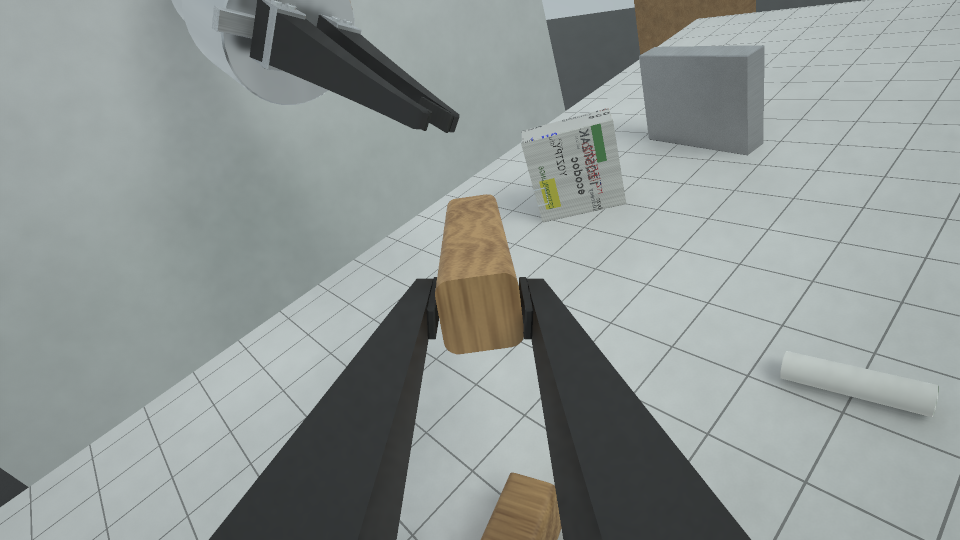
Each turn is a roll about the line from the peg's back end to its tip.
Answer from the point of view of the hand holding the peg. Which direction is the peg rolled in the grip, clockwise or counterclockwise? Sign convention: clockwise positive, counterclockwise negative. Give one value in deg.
-8
